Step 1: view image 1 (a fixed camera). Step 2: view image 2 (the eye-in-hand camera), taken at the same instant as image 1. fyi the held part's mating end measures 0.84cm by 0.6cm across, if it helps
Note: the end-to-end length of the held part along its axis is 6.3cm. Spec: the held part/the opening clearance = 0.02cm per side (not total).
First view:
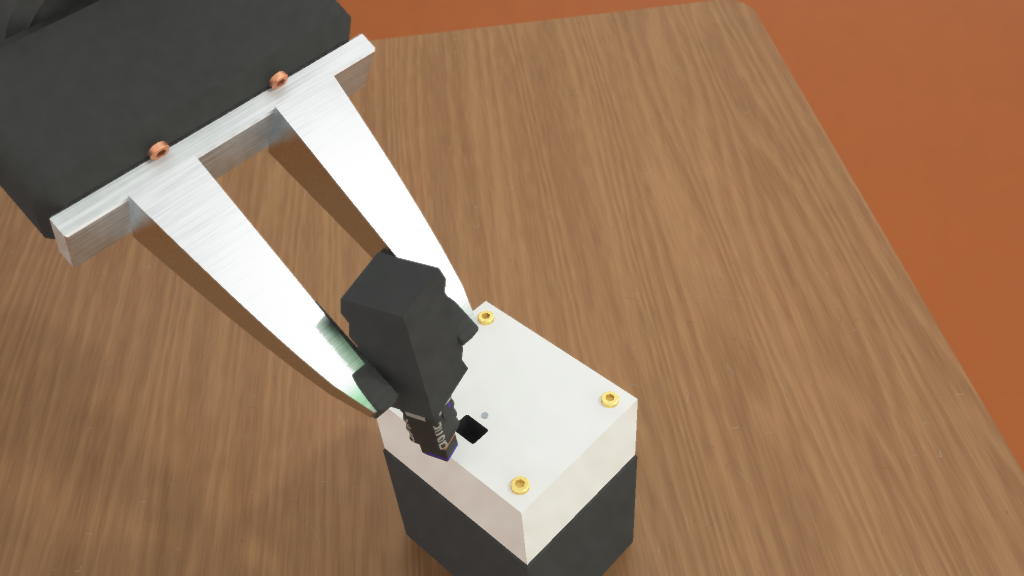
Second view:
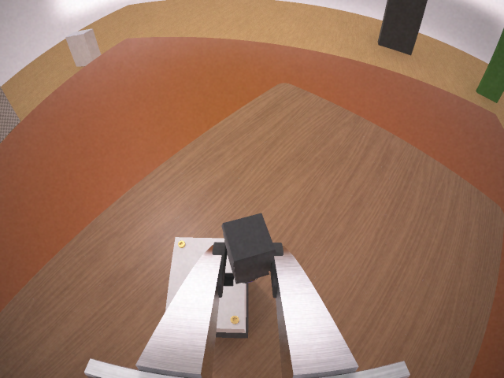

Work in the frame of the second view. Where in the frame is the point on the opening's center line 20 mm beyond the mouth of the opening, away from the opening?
[225, 269]

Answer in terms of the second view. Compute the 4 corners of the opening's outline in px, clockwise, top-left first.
[223, 272], [233, 273], [233, 286], [223, 286]

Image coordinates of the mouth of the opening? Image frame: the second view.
[228, 279]

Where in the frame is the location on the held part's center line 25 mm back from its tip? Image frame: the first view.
[422, 391]

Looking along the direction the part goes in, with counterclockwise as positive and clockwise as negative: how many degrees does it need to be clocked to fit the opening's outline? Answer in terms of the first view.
-17°

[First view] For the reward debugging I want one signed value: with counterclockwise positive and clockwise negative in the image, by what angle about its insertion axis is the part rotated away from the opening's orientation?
17°

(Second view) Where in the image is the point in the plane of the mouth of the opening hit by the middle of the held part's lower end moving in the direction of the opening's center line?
[247, 278]

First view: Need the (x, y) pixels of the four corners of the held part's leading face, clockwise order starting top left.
[433, 439], [456, 447], [447, 461], [424, 454]

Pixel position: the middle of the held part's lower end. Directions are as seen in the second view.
[247, 276]

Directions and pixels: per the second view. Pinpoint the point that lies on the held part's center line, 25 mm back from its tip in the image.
[247, 264]

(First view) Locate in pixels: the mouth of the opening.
[469, 429]

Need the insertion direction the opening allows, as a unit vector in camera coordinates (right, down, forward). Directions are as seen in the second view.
[0.01, 0.60, 0.80]

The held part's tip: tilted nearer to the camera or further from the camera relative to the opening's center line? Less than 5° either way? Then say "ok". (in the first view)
ok

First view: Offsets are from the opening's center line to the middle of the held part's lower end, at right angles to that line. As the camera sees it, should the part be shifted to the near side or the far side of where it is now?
the far side

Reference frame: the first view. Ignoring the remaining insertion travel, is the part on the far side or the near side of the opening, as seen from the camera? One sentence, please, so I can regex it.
It is on the near side.

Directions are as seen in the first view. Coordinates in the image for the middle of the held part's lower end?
[440, 450]

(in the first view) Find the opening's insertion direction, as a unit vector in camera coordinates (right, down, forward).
[0.06, 0.70, 0.71]

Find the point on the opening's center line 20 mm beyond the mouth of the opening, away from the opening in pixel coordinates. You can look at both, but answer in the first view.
[462, 383]

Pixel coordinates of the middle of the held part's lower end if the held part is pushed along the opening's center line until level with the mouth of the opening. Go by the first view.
[442, 457]

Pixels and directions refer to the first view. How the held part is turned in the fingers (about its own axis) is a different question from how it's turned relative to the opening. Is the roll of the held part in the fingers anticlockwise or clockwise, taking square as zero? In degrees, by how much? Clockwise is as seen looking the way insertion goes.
Anticlockwise, 17°

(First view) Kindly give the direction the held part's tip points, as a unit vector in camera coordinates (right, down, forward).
[0.13, 0.71, 0.70]

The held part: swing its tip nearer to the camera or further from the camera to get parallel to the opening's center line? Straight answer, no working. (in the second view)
Nearer

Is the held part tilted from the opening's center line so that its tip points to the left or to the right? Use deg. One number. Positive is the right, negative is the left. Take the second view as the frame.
-1

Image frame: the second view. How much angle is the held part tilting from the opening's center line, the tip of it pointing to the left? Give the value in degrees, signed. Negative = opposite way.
1
